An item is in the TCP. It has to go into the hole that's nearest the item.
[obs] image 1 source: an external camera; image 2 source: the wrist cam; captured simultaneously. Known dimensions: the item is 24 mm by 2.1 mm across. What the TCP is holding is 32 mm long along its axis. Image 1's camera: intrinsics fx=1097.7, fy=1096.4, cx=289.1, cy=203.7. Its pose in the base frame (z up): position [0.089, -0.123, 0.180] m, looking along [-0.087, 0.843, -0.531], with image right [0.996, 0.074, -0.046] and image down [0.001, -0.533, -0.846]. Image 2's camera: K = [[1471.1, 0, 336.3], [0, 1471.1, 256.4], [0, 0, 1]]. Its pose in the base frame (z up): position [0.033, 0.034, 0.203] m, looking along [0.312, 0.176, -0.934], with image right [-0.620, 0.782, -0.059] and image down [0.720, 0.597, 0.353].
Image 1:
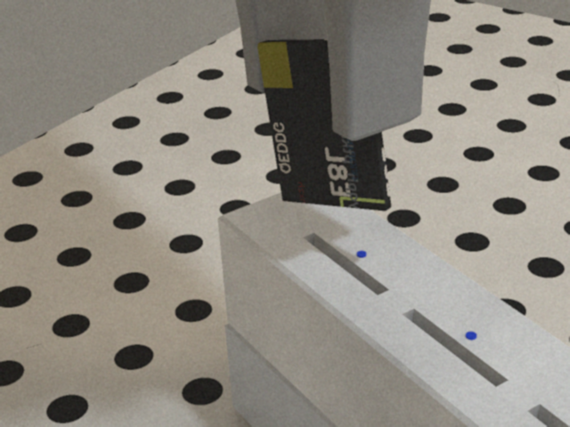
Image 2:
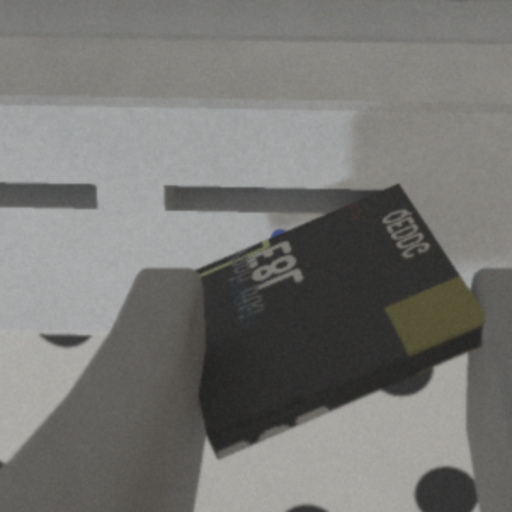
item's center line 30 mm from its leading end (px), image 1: [313, 51]
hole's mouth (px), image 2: [279, 200]
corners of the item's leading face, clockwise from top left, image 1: [282, 201], [288, 197], [391, 207], [385, 211]
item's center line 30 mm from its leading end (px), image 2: [348, 379]
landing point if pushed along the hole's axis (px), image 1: [336, 257]
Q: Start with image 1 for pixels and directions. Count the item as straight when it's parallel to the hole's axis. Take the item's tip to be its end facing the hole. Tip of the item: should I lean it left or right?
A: Left.
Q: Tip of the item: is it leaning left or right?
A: Right.
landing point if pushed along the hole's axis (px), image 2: [300, 199]
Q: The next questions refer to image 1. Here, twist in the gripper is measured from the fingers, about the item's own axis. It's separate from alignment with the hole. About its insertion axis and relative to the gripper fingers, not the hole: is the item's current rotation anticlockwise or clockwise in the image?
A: anticlockwise
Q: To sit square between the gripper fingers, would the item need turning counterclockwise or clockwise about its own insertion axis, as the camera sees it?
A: Clockwise
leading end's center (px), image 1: [335, 204]
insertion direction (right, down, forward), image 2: [0.06, -0.35, 0.93]
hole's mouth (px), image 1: [344, 262]
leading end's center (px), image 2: [289, 239]
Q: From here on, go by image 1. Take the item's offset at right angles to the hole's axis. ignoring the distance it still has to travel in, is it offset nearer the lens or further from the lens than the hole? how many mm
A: further from the lens, 1.7 mm
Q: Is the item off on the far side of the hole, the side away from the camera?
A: Yes
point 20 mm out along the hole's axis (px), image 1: [342, 174]
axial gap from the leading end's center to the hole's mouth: 12.4 mm
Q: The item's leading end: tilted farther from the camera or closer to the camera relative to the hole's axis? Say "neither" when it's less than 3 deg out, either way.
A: closer
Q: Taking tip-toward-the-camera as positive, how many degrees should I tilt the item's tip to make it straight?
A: -13 degrees
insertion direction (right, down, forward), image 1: [0.05, 0.85, 0.53]
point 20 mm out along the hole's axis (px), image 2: [259, 268]
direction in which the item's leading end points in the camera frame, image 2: [-0.19, -0.38, 0.91]
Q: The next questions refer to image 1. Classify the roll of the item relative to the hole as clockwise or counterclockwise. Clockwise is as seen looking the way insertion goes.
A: counterclockwise
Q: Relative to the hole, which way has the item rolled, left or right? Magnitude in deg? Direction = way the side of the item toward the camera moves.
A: right, 21 deg
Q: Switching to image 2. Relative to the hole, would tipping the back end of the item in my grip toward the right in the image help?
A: No
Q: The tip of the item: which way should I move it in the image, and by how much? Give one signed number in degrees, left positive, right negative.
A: -14°
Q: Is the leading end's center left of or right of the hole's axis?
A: right
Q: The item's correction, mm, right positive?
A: -2.1 mm
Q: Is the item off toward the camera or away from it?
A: toward
